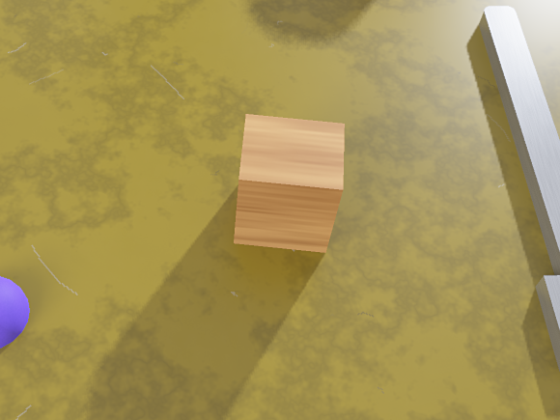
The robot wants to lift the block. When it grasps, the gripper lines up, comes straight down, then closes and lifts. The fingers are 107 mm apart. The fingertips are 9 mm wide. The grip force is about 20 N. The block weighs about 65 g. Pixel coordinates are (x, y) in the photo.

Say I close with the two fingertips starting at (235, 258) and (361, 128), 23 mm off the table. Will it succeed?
Yes.
